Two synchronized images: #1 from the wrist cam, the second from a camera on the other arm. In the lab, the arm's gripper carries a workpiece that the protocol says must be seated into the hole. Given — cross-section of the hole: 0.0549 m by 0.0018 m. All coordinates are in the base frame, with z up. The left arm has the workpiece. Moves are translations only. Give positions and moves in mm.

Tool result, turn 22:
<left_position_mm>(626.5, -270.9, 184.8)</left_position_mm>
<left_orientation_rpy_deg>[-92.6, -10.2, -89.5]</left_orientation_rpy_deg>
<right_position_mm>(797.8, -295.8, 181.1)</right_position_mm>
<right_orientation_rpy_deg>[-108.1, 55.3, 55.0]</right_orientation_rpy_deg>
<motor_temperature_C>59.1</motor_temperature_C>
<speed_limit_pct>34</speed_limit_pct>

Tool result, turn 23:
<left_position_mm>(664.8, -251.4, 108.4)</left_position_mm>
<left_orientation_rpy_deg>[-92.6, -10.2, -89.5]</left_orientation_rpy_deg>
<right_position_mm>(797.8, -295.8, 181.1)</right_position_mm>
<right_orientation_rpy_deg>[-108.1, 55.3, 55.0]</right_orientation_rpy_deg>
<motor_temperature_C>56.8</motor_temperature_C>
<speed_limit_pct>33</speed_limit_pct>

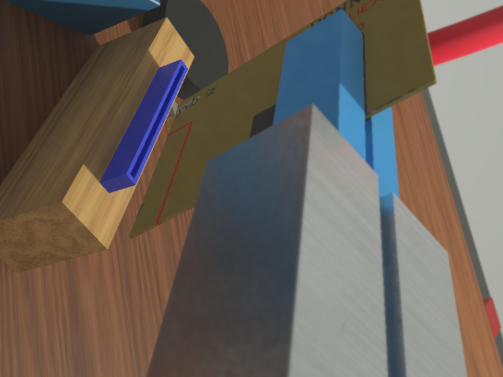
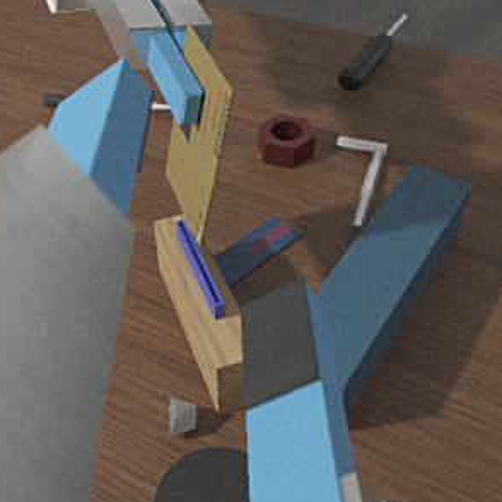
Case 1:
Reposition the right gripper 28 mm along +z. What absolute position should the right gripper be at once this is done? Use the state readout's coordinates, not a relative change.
(797.8, -295.8, 209.1)
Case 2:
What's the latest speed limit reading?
33%
